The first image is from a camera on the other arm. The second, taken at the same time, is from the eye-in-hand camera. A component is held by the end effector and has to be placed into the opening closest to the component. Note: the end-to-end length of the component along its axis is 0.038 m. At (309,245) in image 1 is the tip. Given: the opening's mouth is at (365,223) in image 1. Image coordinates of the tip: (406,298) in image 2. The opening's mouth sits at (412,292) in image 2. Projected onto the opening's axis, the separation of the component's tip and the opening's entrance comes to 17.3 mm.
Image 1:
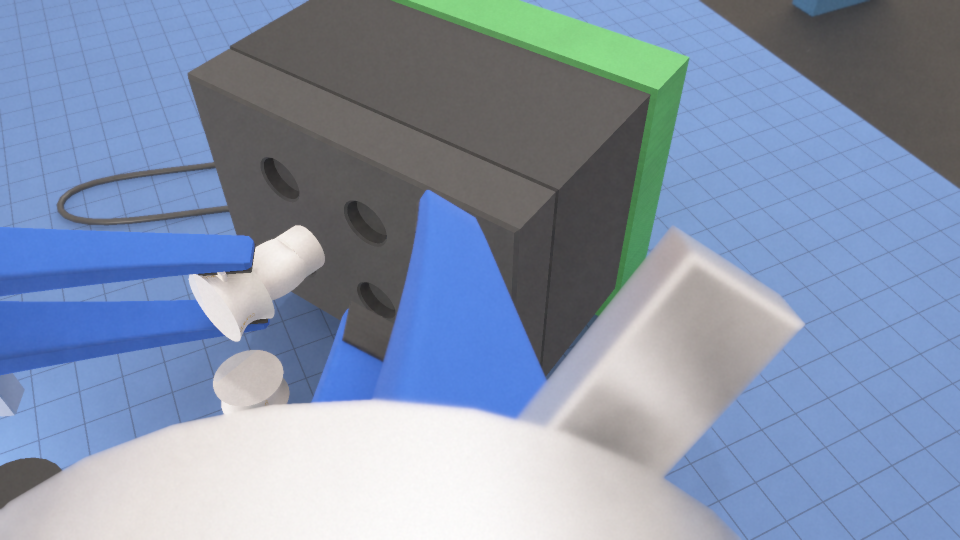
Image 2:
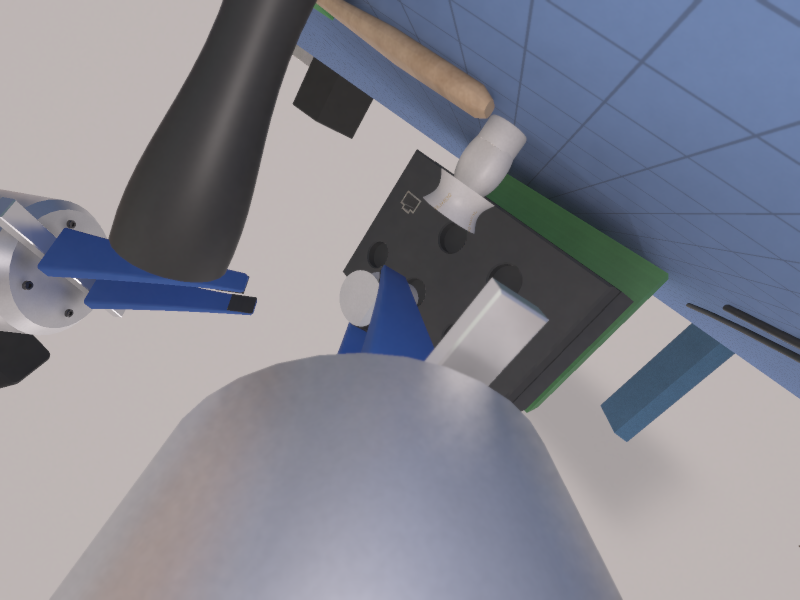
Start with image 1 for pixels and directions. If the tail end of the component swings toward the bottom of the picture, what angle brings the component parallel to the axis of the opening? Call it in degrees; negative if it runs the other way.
6

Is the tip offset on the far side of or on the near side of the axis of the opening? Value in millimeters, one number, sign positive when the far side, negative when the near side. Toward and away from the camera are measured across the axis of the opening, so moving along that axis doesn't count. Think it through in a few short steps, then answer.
Image 1: tip at (309,245), opening at (365,223)
Image 2: tip at (406,298), opening at (412,292)
Let g be the gap along the axis, d the offset away from image 1's camera, and s the offset downward in image 1
s ≈ -6.5 mm
In image 1 it looks 18.9 mm out along the axis: 0.86 g + 0.51 d + 0.01 s = 18.9
In image 2 it looks 3.0 mm out along the axis: 0.61 g - 0.75 d + 0.26 s = 3.0
Solving: g = 17.4 mm, d = 7.9 mm
Answer: 7.9
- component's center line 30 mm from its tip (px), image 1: (236,293)
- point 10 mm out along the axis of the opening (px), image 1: (345,240)
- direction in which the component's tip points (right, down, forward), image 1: [0.67, -0.53, 0.53]
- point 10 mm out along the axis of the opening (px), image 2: (402,290)
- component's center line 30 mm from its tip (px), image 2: (371,298)
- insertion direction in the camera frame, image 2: [0.61, 0.09, 0.79]
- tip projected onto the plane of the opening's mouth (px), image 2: (424,300)
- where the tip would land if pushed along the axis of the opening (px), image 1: (343,216)

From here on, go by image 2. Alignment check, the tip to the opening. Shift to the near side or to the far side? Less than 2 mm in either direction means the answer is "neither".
far side

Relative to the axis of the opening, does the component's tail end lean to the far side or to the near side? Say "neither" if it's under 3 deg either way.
near side

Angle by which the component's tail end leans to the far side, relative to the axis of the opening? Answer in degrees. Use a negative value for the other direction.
-5
